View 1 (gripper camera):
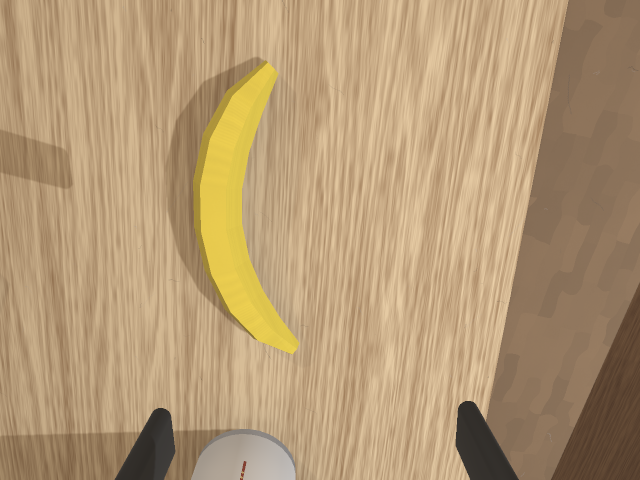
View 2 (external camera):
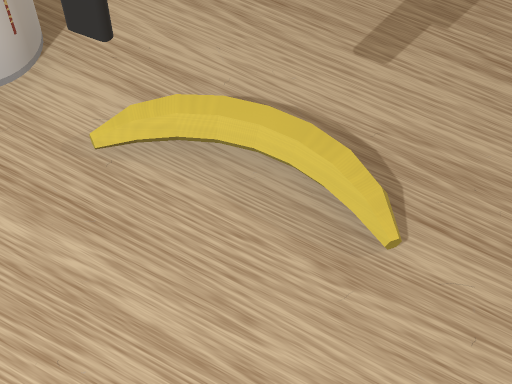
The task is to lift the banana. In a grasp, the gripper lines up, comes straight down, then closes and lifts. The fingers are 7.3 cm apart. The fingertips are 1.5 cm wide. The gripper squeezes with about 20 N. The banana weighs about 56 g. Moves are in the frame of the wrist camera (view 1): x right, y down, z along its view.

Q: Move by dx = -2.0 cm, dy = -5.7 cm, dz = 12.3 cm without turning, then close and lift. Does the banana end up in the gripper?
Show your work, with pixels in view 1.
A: Open fingertips: (212, 226) and (348, 223)
Their height above the table: 1.5 cm
Way in: a finger hits the banana at (207, 231).
Answer: No
